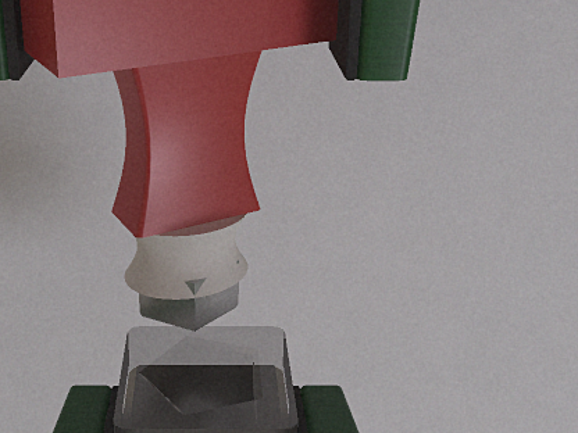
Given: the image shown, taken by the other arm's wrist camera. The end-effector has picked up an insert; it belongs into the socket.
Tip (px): [187, 303]
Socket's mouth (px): [205, 372]
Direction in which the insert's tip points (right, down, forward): [0.00, 0.92, 0.38]
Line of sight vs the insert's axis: 58°
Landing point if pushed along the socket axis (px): [187, 351]
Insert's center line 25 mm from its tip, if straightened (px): [185, 192]

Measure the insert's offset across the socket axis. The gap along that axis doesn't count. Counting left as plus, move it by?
-3.7 mm

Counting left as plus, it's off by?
3.7 mm

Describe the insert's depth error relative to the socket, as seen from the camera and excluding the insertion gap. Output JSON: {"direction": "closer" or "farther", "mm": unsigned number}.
{"direction": "farther", "mm": 7.1}

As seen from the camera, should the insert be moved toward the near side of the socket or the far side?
near

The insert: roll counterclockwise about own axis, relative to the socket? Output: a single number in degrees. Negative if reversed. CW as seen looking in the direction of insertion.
+28

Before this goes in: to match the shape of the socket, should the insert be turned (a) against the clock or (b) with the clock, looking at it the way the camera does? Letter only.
b
